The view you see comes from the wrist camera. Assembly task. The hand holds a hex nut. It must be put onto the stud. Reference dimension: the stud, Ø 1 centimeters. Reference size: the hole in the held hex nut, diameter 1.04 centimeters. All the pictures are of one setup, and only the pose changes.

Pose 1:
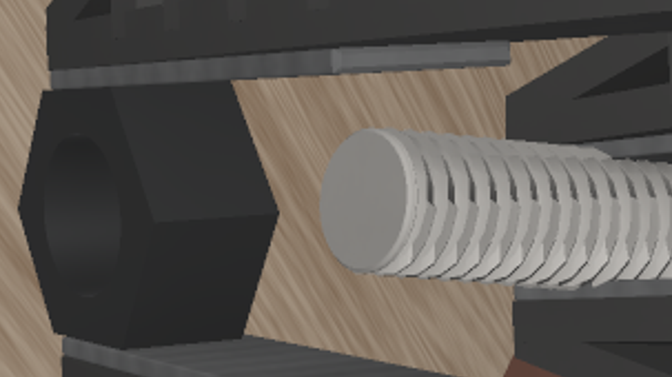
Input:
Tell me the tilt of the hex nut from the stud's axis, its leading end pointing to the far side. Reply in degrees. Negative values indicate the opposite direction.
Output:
-0.3
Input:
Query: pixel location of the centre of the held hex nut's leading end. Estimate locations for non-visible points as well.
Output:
(200, 206)

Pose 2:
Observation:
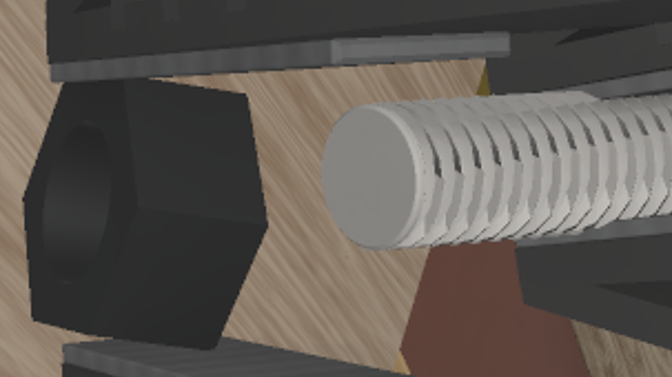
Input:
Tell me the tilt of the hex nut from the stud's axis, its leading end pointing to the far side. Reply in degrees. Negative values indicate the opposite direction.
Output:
-7.3
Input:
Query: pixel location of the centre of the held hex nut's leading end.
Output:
(198, 219)

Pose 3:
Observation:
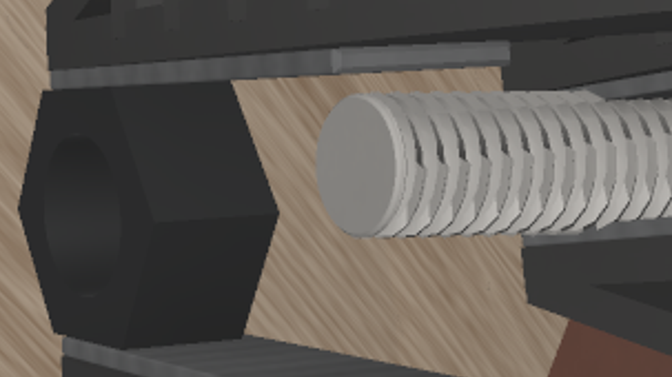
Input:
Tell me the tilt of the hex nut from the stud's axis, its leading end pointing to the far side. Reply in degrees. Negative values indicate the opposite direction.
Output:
+2.0
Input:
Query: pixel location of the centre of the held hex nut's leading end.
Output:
(200, 206)

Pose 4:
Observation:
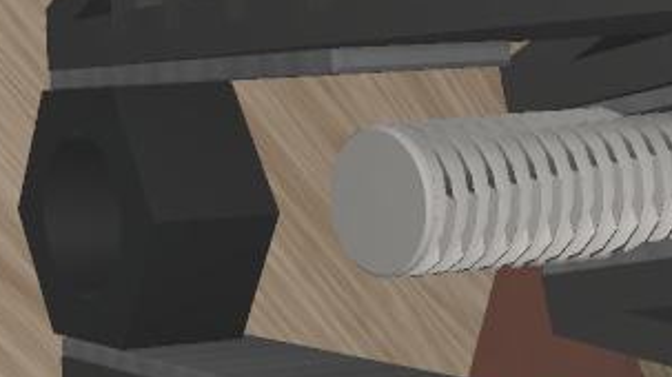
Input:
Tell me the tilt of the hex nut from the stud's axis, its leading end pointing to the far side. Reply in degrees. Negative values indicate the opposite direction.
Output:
-2.2
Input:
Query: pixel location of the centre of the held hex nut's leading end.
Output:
(200, 206)

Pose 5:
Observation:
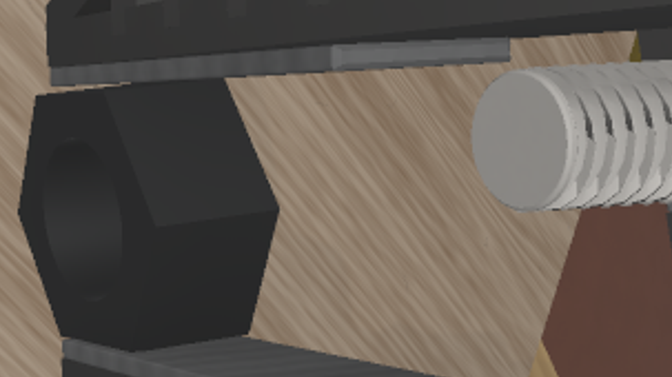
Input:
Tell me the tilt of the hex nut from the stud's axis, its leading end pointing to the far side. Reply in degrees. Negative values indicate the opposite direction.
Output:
0.0
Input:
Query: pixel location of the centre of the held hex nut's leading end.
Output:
(200, 202)
